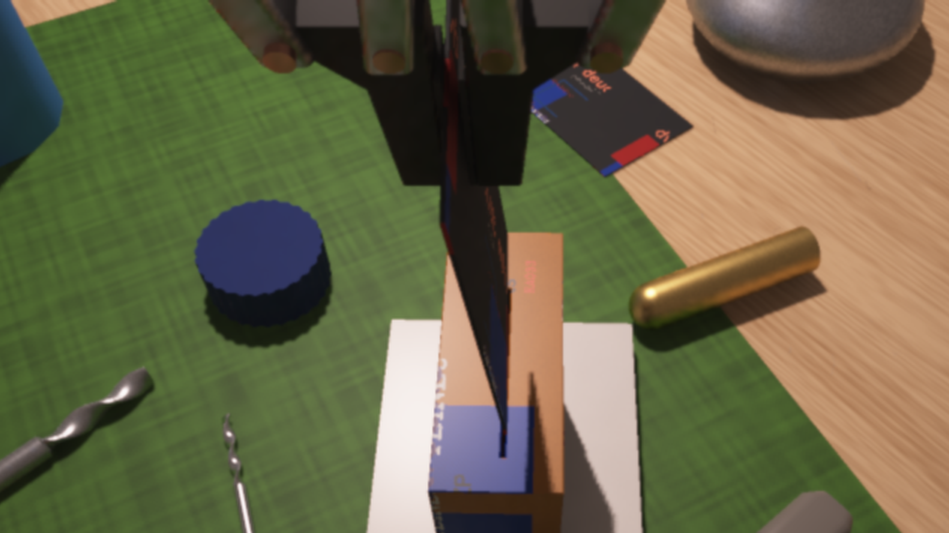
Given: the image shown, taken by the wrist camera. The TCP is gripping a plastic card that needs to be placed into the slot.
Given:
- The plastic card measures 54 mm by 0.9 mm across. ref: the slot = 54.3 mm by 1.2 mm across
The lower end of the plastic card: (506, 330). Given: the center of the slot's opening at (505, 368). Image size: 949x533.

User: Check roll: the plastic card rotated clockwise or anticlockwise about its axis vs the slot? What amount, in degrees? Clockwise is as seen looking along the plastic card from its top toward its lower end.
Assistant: Anticlockwise, 1.0°

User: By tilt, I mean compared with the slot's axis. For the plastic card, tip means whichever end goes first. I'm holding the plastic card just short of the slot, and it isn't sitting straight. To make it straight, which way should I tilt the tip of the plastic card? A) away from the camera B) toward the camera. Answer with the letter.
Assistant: B

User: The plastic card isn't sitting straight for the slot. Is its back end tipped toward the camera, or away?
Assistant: Toward

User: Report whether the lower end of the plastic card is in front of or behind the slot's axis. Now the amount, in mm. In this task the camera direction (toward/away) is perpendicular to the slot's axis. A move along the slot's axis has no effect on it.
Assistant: In front, 6.1 mm

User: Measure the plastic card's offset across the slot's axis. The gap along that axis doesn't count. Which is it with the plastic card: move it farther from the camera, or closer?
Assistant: Move it farther from the camera, 6.1 mm.

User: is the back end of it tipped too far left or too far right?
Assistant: left

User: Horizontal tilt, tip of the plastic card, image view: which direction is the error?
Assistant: Right
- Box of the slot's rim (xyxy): [500, 292, 510, 453]
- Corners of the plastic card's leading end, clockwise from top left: (504, 239), (508, 239), (507, 429), (504, 429)
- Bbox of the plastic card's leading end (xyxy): [504, 239, 508, 429]
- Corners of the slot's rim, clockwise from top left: (506, 292), (510, 292), (505, 453), (500, 453)
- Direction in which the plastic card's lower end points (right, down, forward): [0.09, 0.36, 0.93]
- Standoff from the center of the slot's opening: 24.8 mm
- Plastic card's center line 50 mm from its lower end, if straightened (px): (502, 175)
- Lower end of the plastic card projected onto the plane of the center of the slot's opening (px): (507, 387)
